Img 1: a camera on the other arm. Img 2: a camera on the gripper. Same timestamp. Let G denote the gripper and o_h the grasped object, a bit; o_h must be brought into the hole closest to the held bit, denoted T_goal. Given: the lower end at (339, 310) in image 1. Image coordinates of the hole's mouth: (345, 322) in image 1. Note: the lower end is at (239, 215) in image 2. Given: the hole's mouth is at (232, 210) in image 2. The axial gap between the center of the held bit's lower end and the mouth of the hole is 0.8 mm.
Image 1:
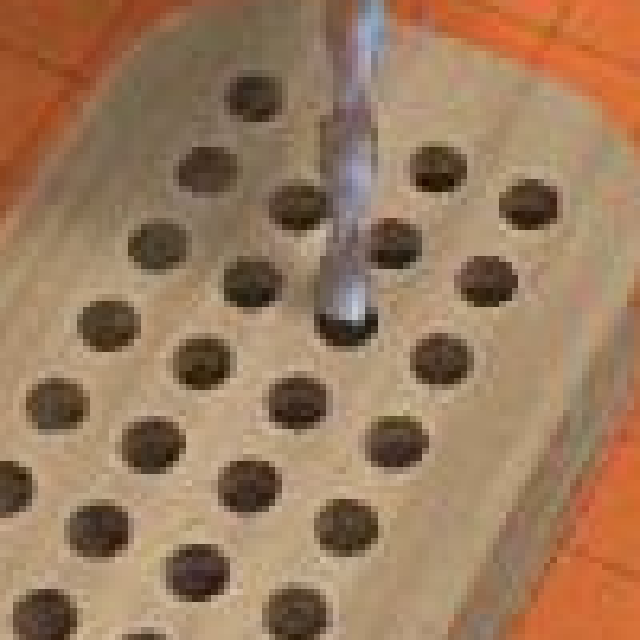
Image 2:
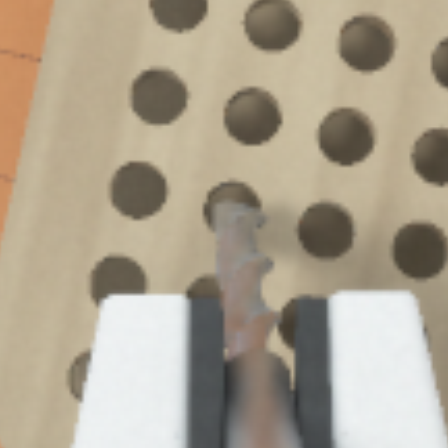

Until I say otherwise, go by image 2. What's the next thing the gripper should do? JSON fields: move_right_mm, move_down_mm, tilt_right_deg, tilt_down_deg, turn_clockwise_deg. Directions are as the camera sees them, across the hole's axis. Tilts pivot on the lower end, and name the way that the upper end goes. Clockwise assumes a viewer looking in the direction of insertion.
{"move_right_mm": -0.7, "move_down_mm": -0.6, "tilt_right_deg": -2, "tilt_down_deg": -24, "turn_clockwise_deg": 0}
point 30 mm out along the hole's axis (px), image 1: (339, 116)
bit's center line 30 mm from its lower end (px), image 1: (353, 8)
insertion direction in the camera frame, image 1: [-0.01, 0.54, 0.84]
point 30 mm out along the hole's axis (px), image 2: (226, 173)
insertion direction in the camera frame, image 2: [0.00, 0.05, 1.00]
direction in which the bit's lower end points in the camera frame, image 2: [-0.05, -0.36, 0.93]
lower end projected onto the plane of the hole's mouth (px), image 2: (239, 215)
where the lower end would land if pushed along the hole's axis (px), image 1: (339, 315)
